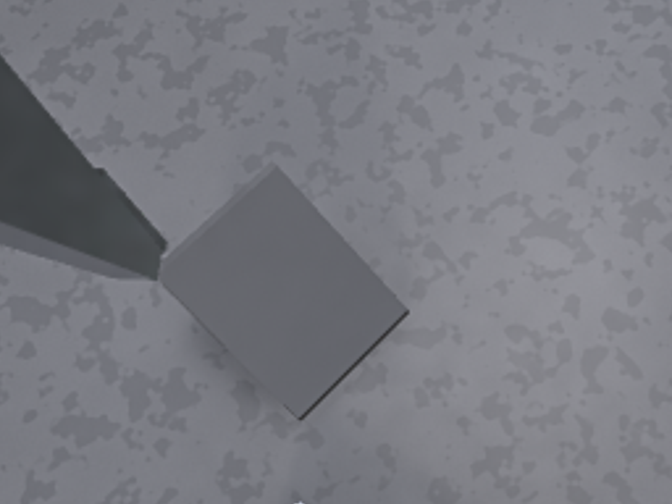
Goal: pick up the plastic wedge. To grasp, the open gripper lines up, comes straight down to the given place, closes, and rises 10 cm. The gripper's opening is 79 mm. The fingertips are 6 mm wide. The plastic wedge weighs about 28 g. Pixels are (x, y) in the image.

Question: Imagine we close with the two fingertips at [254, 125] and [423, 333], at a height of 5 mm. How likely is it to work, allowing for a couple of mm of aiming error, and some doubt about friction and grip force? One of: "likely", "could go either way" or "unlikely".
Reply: unlikely
